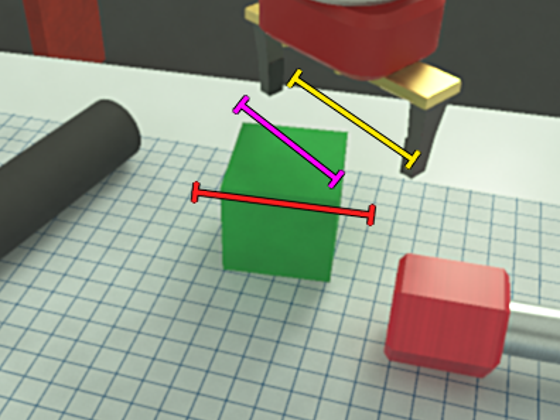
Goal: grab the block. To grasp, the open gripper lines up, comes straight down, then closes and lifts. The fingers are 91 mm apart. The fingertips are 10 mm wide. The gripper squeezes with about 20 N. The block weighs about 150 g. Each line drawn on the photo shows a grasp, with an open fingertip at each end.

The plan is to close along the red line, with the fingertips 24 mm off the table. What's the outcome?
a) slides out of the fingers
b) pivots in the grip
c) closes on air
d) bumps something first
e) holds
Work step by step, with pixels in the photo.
Open fingertips: (195, 192) and (371, 215)
Way in: clear.
The fingers overlap it by 28 mm from their tips.
Width at the pads: 54 mm
Once gripped, the pads press on it head-on.
Weight: about 150 g
Center of mass: (285, 200), 1 mm horizontally from the middle of where it's gripped
The pads can hold that.
Answer: e
